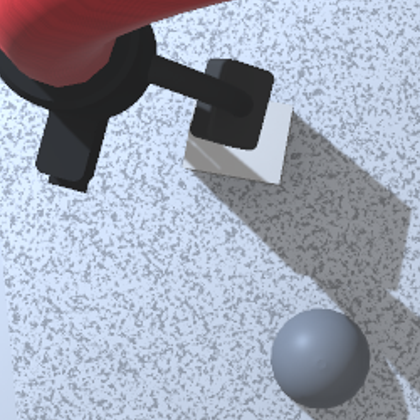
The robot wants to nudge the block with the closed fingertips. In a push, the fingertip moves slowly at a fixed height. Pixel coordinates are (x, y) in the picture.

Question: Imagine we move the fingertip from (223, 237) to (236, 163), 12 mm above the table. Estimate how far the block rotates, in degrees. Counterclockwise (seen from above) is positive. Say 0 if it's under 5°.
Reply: 0
